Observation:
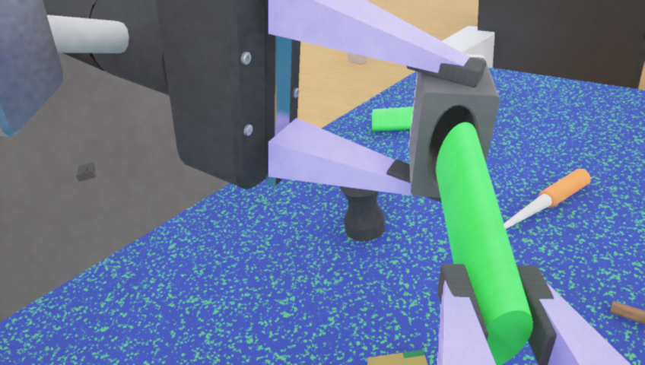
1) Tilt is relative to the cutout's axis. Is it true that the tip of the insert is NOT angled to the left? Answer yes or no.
no

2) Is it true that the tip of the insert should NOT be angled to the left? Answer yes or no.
yes

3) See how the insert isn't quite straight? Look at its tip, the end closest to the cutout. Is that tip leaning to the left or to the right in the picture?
Left

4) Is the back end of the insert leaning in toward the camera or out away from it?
away

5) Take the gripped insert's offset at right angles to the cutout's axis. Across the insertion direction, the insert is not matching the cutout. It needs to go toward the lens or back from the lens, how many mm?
Back from the lens, 2.9 mm.

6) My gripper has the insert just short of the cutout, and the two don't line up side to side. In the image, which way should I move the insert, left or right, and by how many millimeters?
Left, 1.0 mm

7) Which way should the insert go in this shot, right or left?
It should go left.
